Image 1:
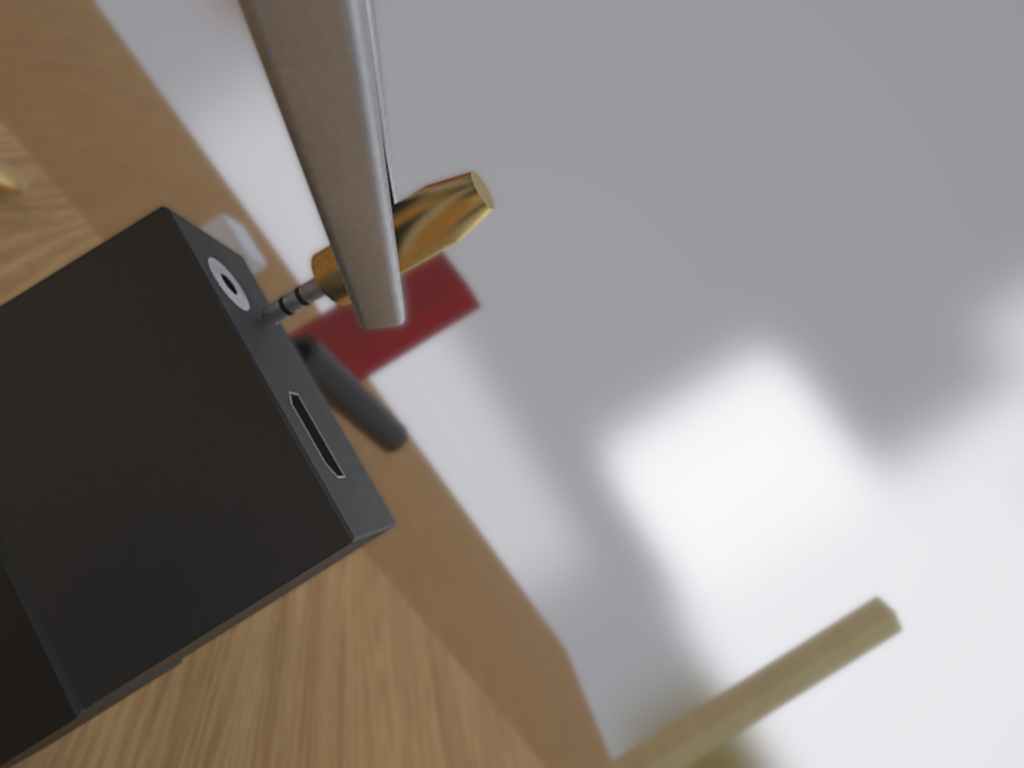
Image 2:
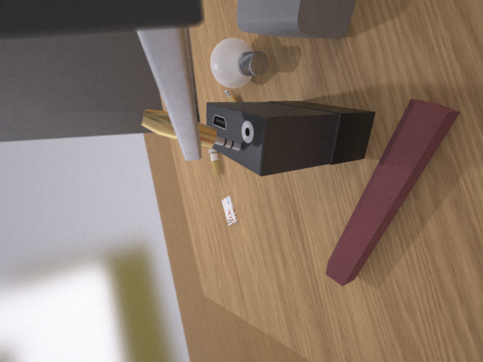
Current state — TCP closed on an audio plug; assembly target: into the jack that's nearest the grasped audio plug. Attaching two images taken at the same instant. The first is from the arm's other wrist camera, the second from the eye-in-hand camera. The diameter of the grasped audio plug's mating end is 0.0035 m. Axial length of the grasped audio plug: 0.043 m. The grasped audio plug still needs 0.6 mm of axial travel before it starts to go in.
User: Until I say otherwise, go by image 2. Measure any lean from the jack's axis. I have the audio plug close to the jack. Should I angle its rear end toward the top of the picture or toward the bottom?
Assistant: Bottom

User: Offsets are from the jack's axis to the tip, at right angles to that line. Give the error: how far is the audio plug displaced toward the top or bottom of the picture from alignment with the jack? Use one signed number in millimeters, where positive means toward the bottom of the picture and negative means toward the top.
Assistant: +6.4 mm

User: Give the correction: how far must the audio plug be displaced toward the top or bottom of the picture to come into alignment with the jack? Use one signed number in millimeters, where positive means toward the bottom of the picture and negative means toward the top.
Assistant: -6.4 mm

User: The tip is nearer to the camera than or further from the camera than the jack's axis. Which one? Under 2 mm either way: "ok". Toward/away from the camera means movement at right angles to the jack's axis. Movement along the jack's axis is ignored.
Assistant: Further

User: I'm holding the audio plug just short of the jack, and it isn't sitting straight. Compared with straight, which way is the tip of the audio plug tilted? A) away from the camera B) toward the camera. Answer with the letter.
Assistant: B
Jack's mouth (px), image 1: [229, 284]
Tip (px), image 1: [267, 317]
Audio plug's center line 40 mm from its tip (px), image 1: [467, 199]
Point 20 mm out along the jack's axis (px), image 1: [338, 216]
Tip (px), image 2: [240, 147]
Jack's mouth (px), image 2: [247, 132]
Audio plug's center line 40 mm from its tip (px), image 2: [150, 119]
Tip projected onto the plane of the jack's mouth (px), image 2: [241, 147]
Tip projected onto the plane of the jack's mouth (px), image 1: [264, 319]

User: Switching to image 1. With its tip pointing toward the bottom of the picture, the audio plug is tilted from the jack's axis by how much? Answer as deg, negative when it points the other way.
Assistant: 0

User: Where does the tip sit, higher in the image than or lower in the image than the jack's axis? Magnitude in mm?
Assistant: Lower, 7.4 mm
